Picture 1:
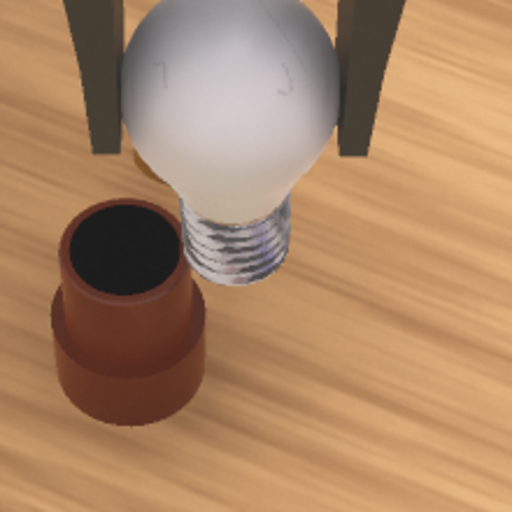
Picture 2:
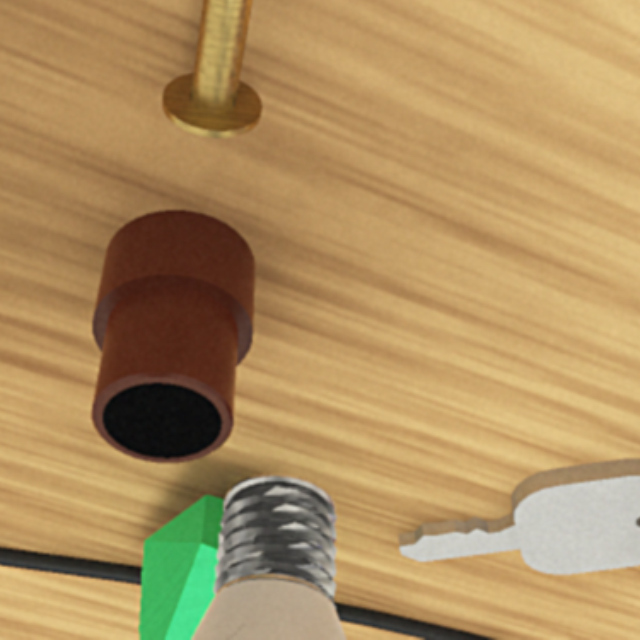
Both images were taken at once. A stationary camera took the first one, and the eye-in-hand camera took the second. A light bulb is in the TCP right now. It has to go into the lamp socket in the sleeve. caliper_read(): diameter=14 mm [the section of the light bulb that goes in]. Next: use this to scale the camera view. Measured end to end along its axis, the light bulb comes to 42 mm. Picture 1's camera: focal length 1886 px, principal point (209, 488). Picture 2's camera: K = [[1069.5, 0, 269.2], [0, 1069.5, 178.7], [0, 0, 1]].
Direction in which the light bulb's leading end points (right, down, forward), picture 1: [0.04, 0.48, 0.87]
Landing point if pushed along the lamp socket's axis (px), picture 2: (280, 449)
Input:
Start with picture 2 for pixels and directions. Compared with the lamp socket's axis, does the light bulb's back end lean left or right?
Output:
Left
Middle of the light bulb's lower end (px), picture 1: (236, 245)
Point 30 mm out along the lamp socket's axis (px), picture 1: (117, 99)
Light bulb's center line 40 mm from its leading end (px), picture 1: (227, 28)
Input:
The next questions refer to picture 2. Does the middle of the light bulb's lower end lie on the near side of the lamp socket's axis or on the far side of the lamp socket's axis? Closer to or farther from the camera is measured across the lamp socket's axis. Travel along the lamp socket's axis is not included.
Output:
Far side
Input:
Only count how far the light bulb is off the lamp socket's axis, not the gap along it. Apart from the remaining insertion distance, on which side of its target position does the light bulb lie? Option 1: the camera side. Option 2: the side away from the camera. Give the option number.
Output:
2
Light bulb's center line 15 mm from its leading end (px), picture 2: (272, 622)
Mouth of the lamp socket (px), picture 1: (124, 249)
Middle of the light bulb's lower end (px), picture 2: (279, 504)
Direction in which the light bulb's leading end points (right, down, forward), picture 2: [0.06, -0.63, 0.78]
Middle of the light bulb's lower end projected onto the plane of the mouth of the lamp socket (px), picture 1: (235, 282)
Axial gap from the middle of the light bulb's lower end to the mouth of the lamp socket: 8.0 mm
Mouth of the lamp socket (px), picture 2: (162, 421)
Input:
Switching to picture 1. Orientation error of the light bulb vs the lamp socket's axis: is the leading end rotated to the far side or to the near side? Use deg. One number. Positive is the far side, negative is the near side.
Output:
0
